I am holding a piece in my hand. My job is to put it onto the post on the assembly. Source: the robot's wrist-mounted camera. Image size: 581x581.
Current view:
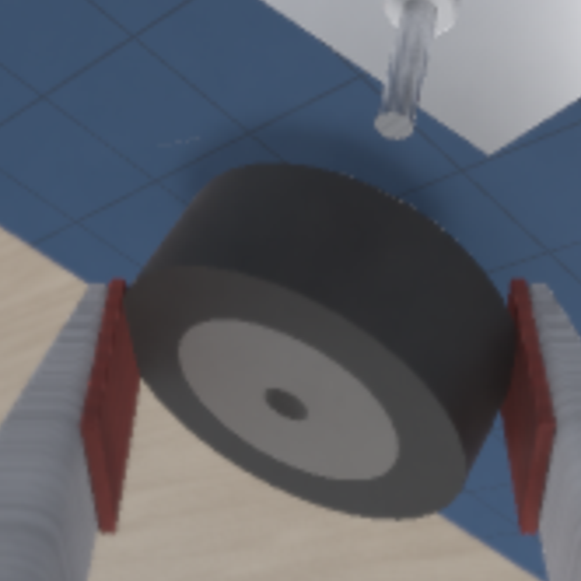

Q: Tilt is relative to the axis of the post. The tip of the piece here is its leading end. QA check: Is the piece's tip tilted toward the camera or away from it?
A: The tip is tilted 3° away from the camera.
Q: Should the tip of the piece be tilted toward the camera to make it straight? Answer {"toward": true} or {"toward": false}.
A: {"toward": true}
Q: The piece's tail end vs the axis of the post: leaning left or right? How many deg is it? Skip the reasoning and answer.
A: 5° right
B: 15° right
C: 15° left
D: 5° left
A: C
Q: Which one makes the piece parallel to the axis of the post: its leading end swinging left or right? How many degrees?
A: 15° left
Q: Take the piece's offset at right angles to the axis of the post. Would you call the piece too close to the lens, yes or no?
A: Yes
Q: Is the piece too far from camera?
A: No
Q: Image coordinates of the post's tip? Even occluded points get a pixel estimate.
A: (394, 126)
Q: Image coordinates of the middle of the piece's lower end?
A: (349, 298)
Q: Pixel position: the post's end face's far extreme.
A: (391, 138)
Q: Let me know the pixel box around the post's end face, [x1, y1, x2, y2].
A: [375, 112, 413, 139]
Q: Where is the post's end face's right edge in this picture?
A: (412, 130)
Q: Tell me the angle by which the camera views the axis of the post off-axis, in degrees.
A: 49
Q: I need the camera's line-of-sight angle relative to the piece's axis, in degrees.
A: 56
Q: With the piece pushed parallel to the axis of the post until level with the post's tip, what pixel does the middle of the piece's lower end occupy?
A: (394, 101)
